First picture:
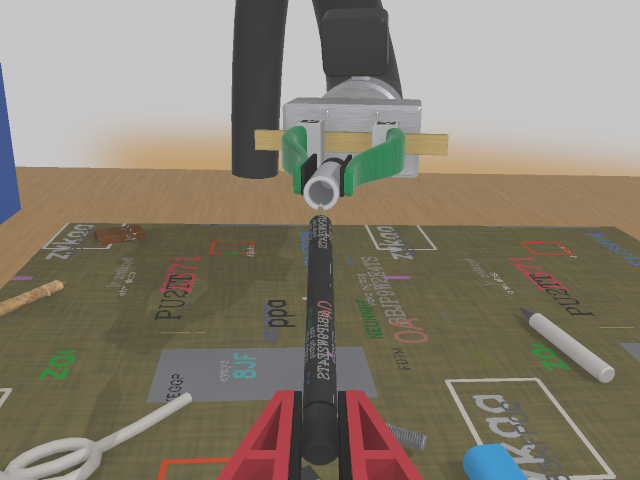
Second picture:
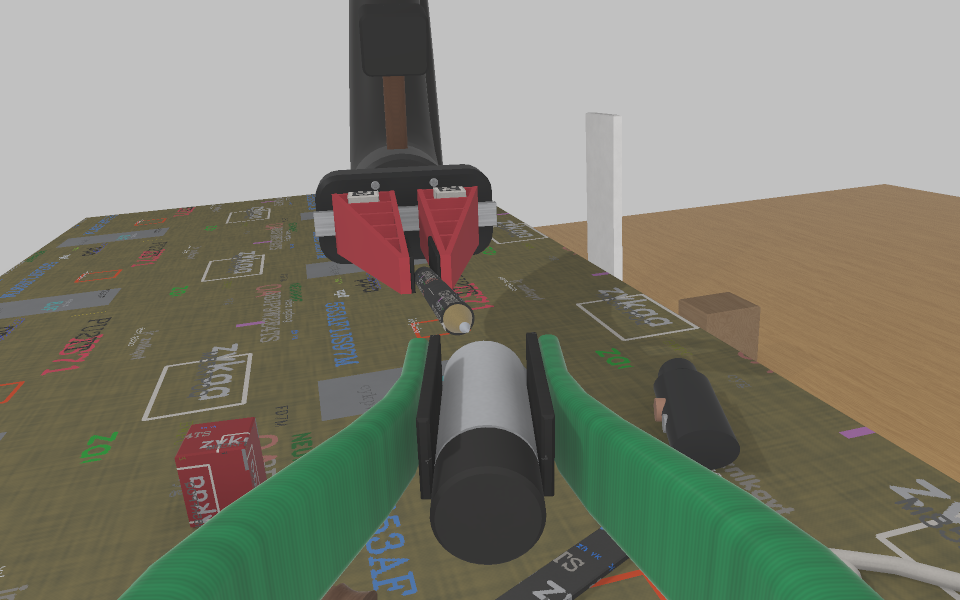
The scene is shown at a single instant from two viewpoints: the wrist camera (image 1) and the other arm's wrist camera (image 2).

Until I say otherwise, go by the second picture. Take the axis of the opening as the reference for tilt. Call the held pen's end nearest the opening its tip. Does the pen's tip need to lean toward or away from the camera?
It needs to lean away from the camera.
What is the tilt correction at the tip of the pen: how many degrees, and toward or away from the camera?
11° away from the camera
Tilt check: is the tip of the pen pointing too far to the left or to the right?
right
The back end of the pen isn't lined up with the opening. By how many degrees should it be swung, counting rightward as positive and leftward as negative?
+9°
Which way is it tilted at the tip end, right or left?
right
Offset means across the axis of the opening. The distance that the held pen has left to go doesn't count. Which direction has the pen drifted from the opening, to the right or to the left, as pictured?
It has drifted to the left.
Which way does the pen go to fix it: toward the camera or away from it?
Away from the camera, 1.3 mm.
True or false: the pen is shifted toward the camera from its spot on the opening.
True
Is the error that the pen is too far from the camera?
No
